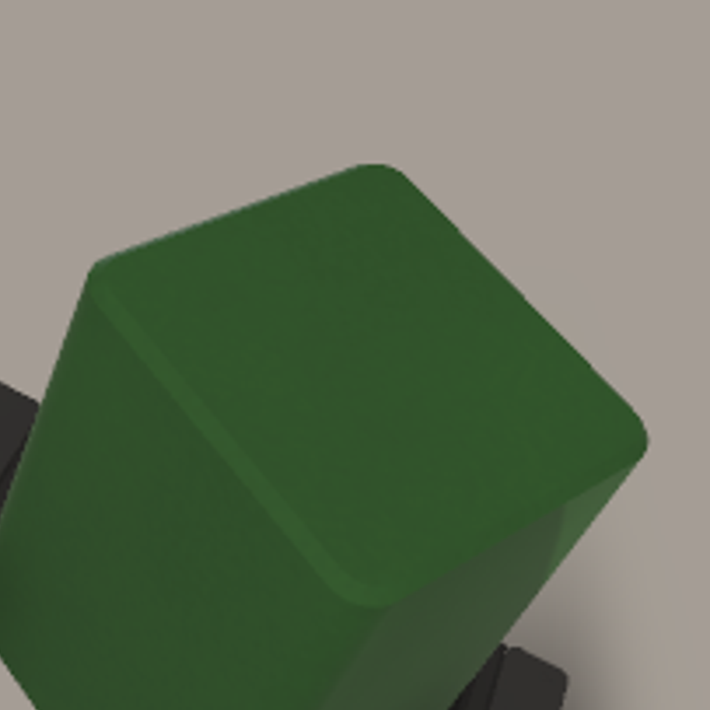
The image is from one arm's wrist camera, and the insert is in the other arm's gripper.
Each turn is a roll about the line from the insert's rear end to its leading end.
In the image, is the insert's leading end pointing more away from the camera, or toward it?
Toward
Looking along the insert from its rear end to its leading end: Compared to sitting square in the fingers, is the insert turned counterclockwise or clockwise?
Counterclockwise
